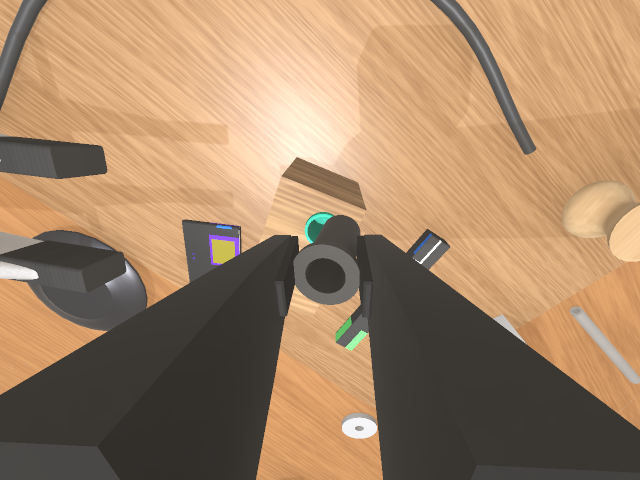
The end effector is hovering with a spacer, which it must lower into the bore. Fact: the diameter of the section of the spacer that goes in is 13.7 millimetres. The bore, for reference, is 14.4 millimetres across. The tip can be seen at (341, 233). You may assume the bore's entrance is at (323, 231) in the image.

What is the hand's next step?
Swing the spacer's tail end 9° to the right, pivoting on its tip. Shift the spacer 7.2 mm to the left and 10.4 mm further from the camera. Then slide it straight in.
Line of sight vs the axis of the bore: 24°
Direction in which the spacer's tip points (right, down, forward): [0.21, -0.43, 0.88]
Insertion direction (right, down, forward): [0.05, -0.44, 0.89]
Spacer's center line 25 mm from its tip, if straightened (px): (342, 270)
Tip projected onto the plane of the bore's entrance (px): (340, 210)
